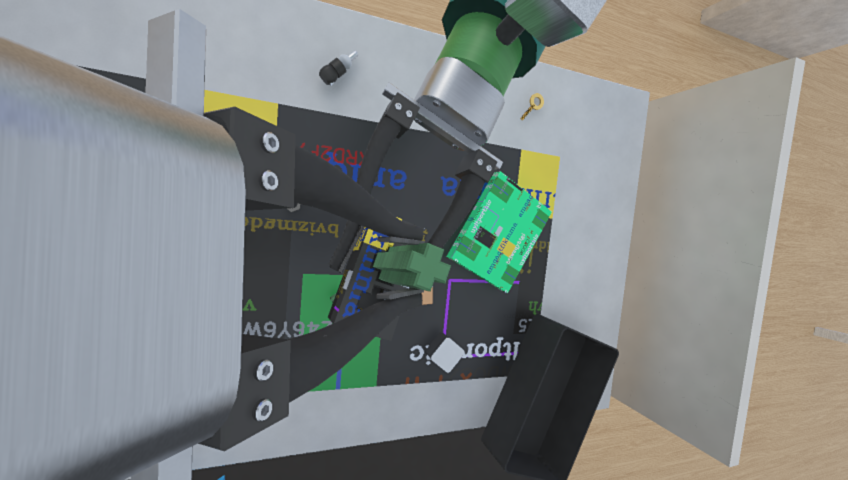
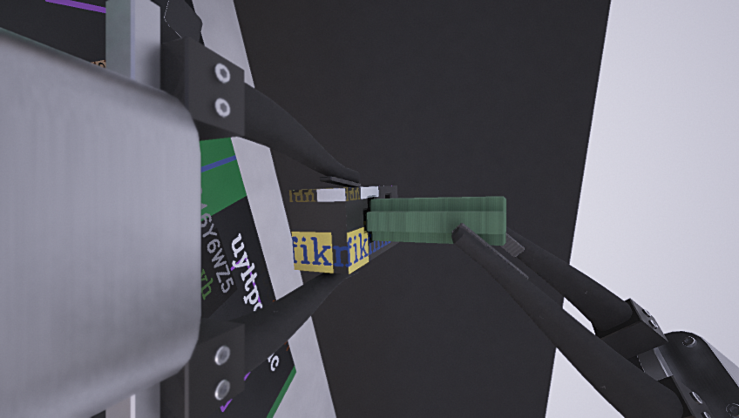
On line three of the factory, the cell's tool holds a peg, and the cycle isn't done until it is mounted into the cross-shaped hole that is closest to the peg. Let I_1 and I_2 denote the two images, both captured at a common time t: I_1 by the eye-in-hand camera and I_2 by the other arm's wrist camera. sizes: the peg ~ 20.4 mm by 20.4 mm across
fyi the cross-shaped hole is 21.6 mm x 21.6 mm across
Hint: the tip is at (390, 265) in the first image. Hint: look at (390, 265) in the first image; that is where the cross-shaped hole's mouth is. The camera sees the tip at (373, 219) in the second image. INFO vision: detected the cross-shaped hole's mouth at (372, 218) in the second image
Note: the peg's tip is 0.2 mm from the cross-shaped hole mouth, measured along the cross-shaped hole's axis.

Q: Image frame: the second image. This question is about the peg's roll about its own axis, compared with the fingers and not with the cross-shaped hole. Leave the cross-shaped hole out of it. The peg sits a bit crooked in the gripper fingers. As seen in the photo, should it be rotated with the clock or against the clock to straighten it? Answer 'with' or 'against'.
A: against

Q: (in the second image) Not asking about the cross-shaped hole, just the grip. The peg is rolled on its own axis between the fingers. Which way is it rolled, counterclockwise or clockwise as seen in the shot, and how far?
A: Clockwise, 19.0°
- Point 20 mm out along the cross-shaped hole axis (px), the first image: (400, 266)
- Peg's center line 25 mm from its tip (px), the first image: (403, 266)
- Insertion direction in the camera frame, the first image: [-0.38, 0.02, 0.92]
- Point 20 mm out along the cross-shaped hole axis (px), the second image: (411, 218)
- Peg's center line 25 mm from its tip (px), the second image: (421, 219)
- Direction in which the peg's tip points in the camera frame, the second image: [-0.92, -0.01, 0.38]
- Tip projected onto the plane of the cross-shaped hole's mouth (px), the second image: (372, 219)
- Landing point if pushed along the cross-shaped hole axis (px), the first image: (390, 265)
